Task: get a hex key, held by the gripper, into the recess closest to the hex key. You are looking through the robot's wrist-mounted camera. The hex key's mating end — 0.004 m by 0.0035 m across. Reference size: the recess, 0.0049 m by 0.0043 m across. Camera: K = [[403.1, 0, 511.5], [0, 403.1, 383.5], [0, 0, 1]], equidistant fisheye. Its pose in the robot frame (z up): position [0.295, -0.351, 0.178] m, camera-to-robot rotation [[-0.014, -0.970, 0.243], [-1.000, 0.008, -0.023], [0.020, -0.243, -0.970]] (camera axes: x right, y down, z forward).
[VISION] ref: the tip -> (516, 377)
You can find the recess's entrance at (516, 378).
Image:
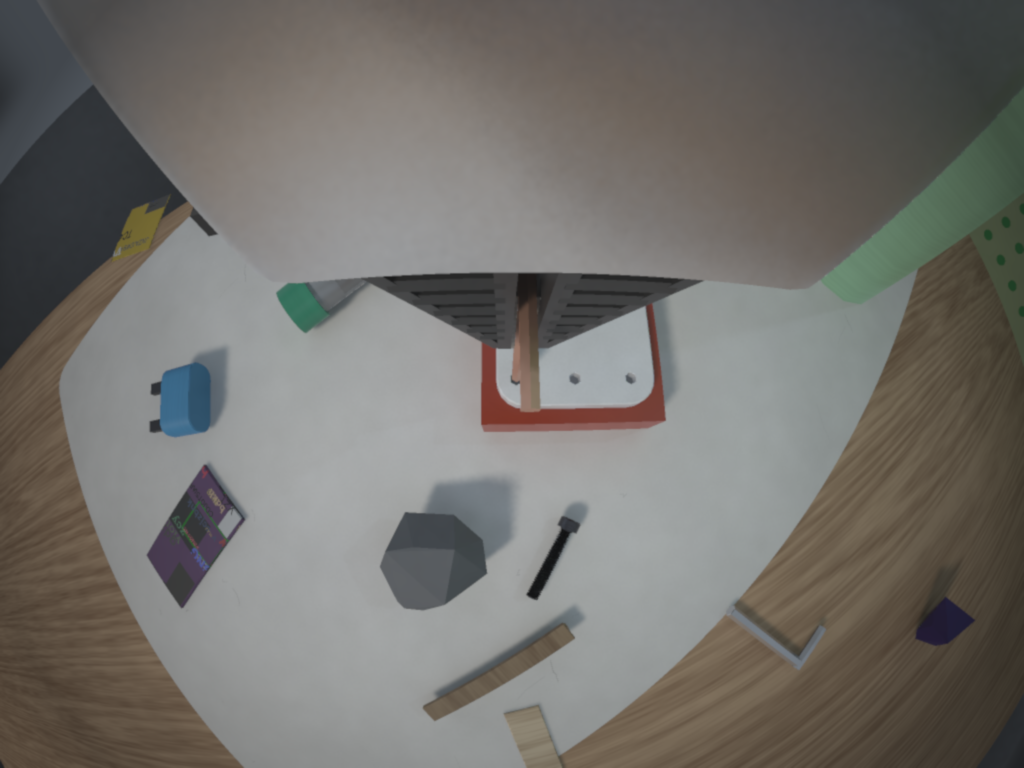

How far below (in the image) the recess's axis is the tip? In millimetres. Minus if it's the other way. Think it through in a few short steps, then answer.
Tip at (516, 377), recess at (516, 378)
Gap along the axis ≈ 2.7 mm
Pushed straight in, it lands at (516, 378)
Its miss has a component of 0.0 px toward the top of the picture
Scale that way ≈ 2.53 px/mm
Offset = 0.0 / 2.53 = 0.0 mm
So: 0.0
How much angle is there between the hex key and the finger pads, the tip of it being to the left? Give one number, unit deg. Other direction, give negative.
0
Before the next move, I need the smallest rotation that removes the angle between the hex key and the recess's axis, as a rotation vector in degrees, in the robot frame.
[0, 0, 0]
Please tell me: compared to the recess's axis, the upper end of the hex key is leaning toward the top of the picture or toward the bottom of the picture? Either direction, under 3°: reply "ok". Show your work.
Tip at (516, 377)
50 mm back along its center line: (521, 326)
If it were straight, that would be at (522, 326)
The difference has a component of 0.3 px toward the bottom of the picture
At about 3.59 px/mm, that's 0.3 / 3.59 = 0.1 mm
Its upper end leans asin(0.1 / 50) = 0° that way
So: ok
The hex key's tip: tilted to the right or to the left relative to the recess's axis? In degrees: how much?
0°
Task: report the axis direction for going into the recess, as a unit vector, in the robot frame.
[0.00, 0.00, -1.00]
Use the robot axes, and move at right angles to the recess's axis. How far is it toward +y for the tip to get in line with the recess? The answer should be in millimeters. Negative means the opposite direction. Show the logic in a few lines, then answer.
Move to the right ≈ 0.0 mm, along [-0.01, -1.00, 0.00]
Move toward the bottom of the picture ≈ 0.0 mm, along [-1.00, 0.01, 0.00]
y: 0.0 × -1.0 + 0.0 × 0.01 = 0.0 mm
So: 0.0
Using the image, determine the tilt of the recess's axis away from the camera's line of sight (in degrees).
15°
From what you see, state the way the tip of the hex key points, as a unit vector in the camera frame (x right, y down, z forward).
[-0.02, 0.24, 0.97]
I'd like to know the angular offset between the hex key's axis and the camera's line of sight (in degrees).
15°
